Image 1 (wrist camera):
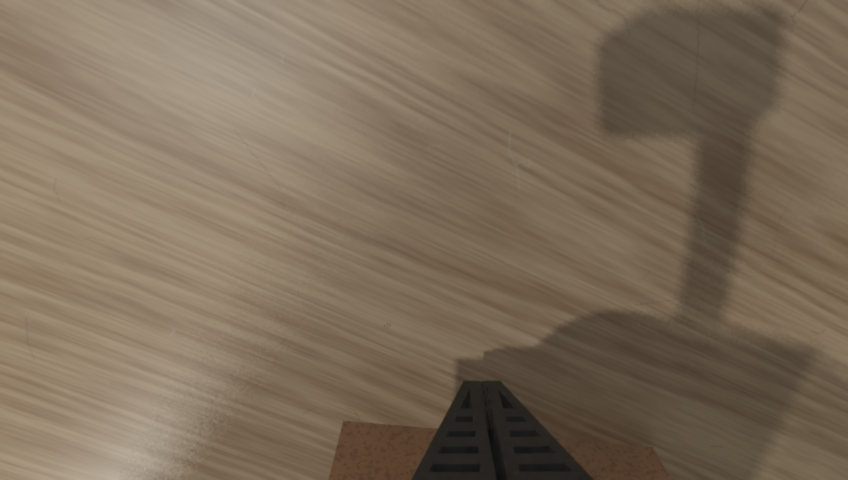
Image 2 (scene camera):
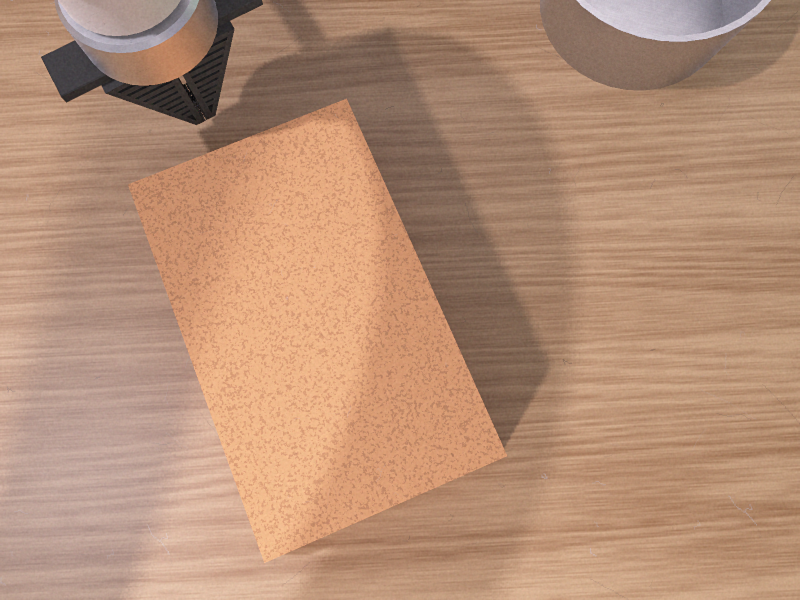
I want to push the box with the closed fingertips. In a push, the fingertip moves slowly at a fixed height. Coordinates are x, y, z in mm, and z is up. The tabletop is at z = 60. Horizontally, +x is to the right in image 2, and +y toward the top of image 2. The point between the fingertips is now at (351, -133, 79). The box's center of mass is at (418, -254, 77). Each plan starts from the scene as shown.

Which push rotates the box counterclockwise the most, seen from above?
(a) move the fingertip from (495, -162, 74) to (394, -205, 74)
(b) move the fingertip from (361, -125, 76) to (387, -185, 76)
(a)

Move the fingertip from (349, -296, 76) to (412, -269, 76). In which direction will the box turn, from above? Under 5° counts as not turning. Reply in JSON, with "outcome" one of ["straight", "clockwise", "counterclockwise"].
{"outcome": "counterclockwise"}

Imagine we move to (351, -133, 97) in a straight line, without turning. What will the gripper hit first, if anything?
Nothing

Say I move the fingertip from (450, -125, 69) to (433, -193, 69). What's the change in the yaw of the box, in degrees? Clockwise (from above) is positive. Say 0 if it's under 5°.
-14

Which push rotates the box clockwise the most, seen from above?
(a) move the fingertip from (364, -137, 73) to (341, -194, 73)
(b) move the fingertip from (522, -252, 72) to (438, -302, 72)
(b)

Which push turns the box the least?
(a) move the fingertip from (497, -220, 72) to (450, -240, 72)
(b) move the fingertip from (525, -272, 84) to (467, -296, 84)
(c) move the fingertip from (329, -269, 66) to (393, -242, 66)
(a)

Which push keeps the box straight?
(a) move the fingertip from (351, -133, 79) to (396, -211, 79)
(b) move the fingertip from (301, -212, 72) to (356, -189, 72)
(a)

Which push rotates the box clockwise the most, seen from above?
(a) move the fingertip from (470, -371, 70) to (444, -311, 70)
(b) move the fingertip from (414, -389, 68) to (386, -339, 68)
(b)

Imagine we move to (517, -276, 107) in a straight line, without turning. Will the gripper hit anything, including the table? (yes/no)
yes
